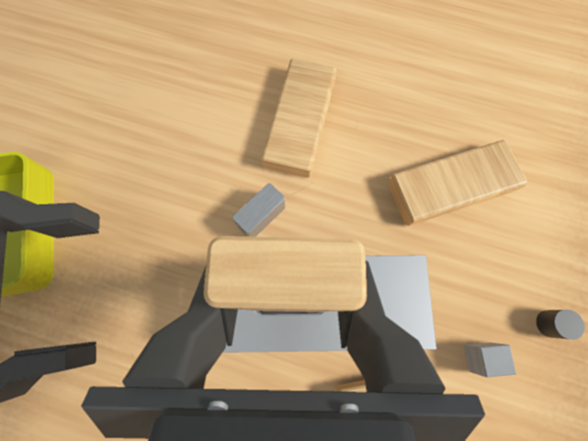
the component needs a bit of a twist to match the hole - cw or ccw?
ccw

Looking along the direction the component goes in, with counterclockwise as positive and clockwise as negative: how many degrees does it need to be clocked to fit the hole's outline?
2°
